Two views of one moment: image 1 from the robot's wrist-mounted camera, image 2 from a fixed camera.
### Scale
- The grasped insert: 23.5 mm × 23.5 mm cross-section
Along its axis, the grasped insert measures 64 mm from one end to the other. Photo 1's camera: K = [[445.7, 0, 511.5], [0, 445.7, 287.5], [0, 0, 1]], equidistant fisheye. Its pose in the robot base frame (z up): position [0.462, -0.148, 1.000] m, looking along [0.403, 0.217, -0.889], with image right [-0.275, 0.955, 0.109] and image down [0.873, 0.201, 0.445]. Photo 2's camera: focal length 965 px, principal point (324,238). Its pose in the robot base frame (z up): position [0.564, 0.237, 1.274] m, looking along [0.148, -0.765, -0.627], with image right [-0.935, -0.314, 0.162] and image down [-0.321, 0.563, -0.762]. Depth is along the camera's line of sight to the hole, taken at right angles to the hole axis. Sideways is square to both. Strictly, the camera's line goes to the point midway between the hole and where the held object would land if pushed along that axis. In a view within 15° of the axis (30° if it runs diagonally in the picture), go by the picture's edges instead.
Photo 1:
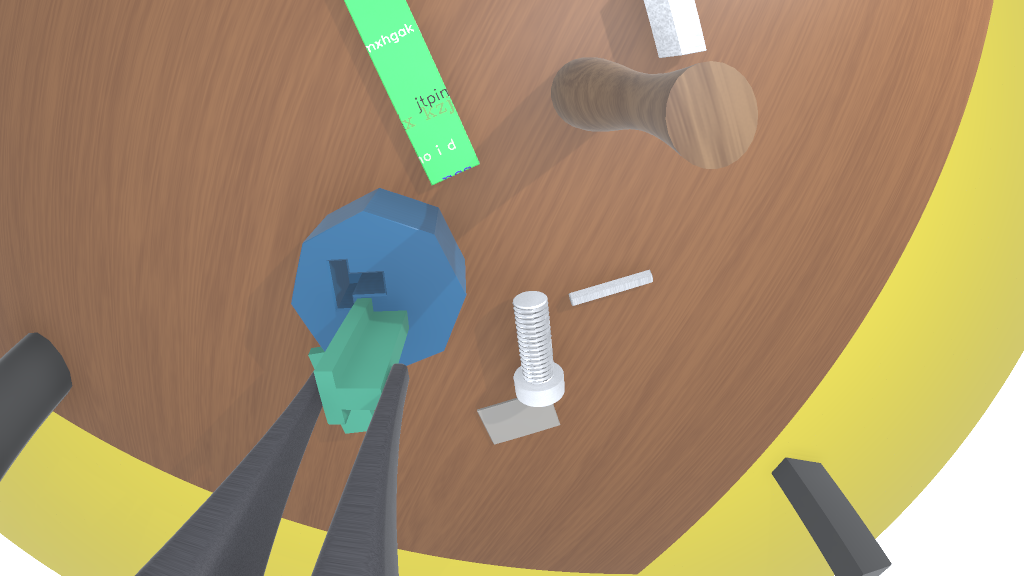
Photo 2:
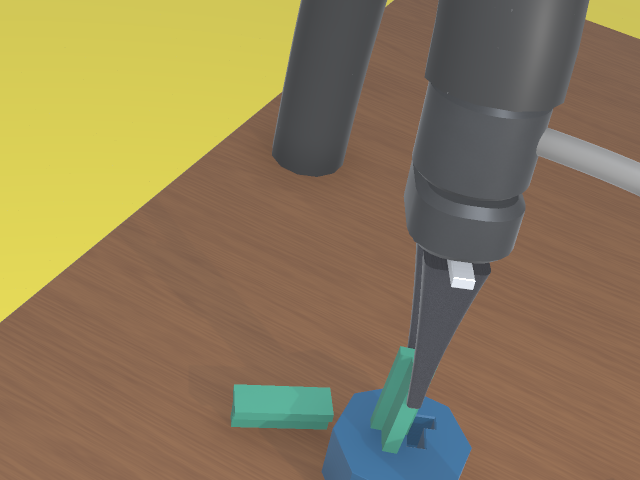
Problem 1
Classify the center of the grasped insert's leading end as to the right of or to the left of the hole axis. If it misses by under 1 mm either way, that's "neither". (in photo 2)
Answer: Left

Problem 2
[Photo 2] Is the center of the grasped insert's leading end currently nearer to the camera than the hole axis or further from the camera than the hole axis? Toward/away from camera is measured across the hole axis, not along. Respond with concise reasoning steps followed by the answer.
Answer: Photo 2: tip at (388,437), hole at (415,430)
Photo 1: tip at (384,320), hole at (357,284)
Let g be the gap along the axis, d the offset away from photo 2's camera, and s the offset to the right in photo 2
s ≈ -14.2 mm
In photo 2 it looks -9.5 mm out along the axis: 0.67 g + 0.75 d + 0.01 s = -9.5
In photo 1 it looks 18.5 mm across the axis (right is positive): -0.97 d - 0.26 s = 18.5
Solving: g = 3.1 mm, d = -15.3 mm
Answer: Nearer

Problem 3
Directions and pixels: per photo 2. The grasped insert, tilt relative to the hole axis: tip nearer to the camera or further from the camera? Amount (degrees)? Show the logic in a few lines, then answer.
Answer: If it were straight, the grasped insert would be seen about 41° from end-on
It's seen about 45° from end-on
Its rear end leans 45 - 41 = 4° further from the camera, so its tip points nearer to the camera
Answer: Nearer, 4°

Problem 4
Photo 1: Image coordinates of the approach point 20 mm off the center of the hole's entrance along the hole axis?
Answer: (348,305)

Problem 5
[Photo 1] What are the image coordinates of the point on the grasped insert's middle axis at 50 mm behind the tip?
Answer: (359,377)

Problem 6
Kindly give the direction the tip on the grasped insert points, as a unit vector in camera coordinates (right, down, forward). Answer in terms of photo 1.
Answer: [-0.07, -0.37, 0.93]

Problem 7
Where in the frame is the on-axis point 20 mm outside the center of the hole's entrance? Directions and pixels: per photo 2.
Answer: (422,409)

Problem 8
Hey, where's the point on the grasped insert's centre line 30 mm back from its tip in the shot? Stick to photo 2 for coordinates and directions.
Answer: (403,404)

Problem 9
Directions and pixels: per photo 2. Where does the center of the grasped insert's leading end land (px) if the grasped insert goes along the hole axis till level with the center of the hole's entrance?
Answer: (387,440)

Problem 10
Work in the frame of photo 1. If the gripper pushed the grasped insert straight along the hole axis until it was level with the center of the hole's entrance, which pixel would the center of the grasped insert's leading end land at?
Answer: (385,316)
